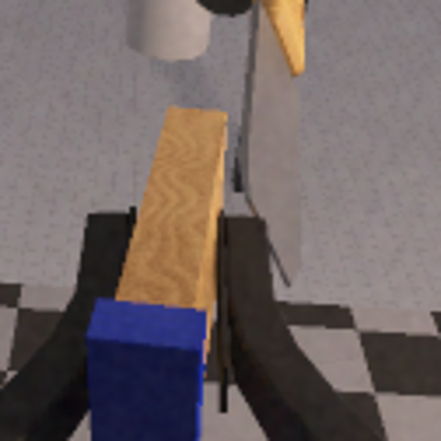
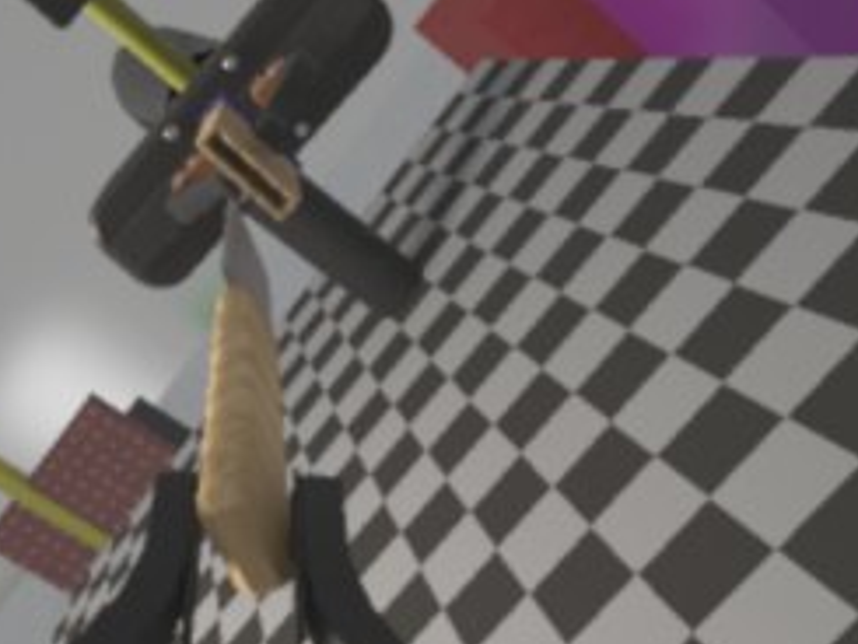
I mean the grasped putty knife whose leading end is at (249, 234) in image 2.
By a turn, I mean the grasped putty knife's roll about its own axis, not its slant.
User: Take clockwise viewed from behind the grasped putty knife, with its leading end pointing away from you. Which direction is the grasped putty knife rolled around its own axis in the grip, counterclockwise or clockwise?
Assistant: counterclockwise
